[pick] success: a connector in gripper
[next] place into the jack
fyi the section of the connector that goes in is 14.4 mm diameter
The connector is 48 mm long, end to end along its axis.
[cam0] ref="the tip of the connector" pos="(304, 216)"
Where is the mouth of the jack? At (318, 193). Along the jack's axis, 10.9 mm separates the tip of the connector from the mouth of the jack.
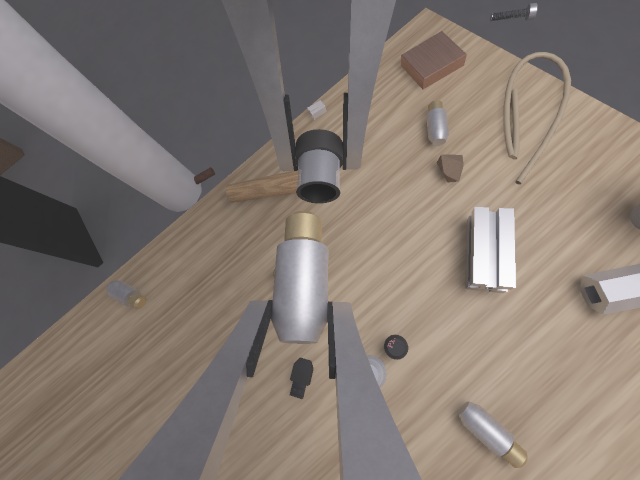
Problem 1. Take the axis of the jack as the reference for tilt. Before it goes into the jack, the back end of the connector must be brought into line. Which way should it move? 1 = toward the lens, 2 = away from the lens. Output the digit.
2
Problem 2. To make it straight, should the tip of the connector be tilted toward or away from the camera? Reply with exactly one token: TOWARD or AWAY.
TOWARD
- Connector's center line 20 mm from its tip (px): (302, 264)
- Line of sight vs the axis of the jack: 61°
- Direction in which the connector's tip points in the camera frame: [0.02, -0.92, 0.39]
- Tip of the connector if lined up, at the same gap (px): (317, 217)
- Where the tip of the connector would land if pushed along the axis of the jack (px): (305, 192)
